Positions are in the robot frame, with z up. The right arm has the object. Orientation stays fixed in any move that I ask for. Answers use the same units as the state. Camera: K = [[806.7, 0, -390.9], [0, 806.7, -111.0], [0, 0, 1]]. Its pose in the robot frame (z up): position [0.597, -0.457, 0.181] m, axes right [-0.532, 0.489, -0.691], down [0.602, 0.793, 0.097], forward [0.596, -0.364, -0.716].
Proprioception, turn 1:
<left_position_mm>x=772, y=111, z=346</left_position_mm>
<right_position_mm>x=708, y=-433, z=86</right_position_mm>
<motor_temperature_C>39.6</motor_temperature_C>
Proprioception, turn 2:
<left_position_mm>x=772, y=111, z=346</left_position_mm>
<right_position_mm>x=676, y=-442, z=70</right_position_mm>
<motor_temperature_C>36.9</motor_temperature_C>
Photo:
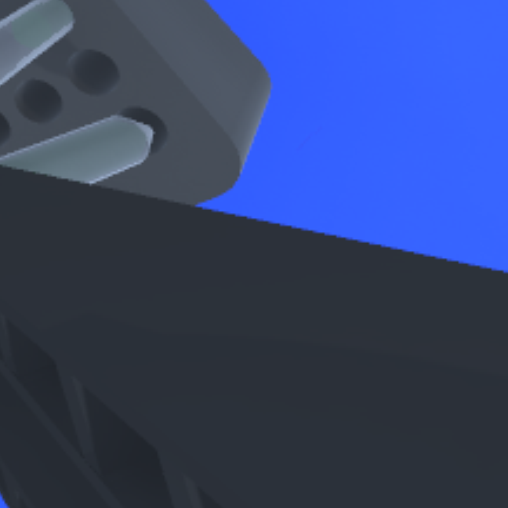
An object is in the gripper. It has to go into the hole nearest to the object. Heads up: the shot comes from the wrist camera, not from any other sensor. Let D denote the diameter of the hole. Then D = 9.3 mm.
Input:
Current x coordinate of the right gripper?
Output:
676
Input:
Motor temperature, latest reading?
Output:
36.9 C
